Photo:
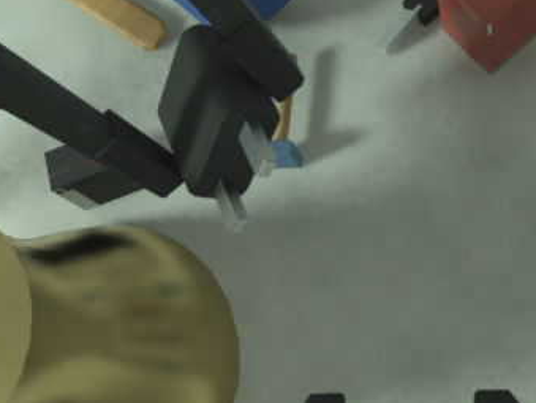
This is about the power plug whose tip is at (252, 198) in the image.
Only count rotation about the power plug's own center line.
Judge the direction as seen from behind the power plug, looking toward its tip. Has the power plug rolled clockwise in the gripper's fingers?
yes
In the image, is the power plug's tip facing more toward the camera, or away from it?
toward
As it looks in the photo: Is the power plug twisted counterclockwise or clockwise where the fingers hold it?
counterclockwise
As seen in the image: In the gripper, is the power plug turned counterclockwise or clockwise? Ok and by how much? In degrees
counterclockwise, 30 degrees
